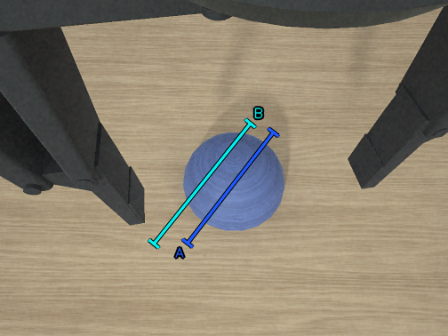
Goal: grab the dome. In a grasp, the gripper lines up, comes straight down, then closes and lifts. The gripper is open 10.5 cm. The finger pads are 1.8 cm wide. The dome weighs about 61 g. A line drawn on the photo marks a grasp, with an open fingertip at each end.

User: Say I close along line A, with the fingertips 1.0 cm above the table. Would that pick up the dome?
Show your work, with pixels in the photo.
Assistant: Open fingertips: (187, 243) and (273, 132)
Way in: clear.
The fingers overlap it by 2.7 cm from their tips.
Width at the pads: 6.9 cm
Once gripped, the pads press on it about 15° from head-on.
Weight: about 61 g
Center of mass: (234, 173), 0.3 cm horizontally from the middle of where it's gripped
The pads can hold that.
Answer: Yes
